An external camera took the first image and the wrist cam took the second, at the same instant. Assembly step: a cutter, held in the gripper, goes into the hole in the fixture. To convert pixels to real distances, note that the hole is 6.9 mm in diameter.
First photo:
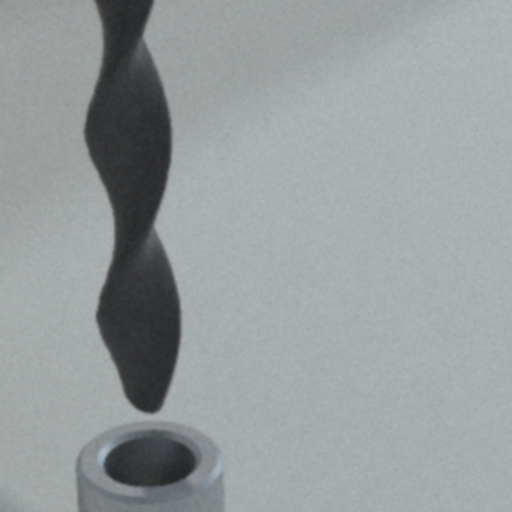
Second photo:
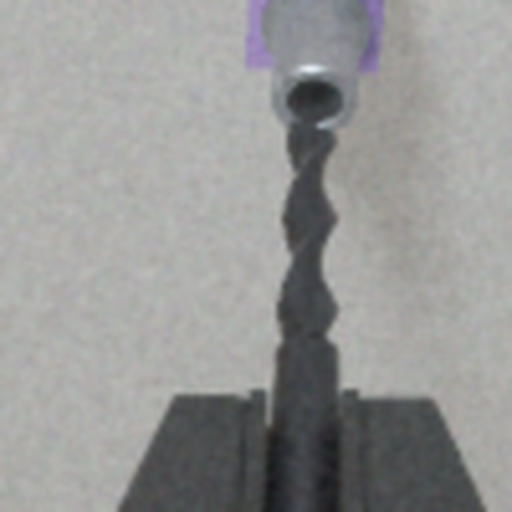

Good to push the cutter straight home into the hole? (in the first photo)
Yes. It's lined up and straight, so slide it straight in.
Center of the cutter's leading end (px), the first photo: (143, 392)
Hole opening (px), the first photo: (149, 458)
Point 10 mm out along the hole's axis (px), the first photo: (145, 346)
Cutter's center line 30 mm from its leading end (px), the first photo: (122, 33)
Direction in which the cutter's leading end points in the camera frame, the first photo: [-0.06, 0.84, 0.54]
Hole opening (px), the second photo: (314, 103)
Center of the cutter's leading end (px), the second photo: (313, 131)
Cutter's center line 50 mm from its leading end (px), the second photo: (305, 430)
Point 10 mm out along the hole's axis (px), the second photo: (314, 148)
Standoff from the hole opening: 6.0 mm
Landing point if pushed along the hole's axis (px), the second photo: (313, 104)
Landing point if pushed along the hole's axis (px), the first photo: (146, 458)
